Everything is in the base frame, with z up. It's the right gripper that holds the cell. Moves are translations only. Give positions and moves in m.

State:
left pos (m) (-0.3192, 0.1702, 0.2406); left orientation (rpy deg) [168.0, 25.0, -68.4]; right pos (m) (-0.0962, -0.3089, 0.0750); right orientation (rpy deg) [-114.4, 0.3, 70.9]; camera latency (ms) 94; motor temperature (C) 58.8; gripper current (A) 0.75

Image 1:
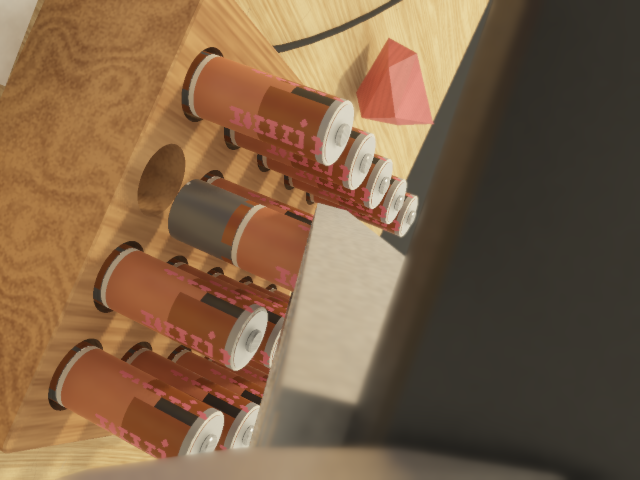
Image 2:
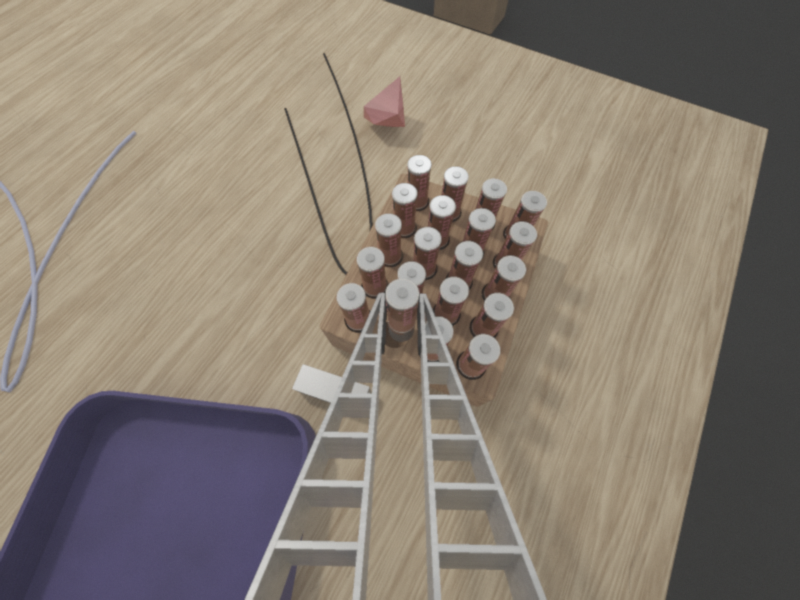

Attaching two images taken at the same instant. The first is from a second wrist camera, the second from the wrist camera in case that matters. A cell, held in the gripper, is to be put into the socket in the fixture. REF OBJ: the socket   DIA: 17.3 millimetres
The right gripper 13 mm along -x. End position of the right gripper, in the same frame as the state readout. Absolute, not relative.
(-0.1092, -0.3089, 0.0750)
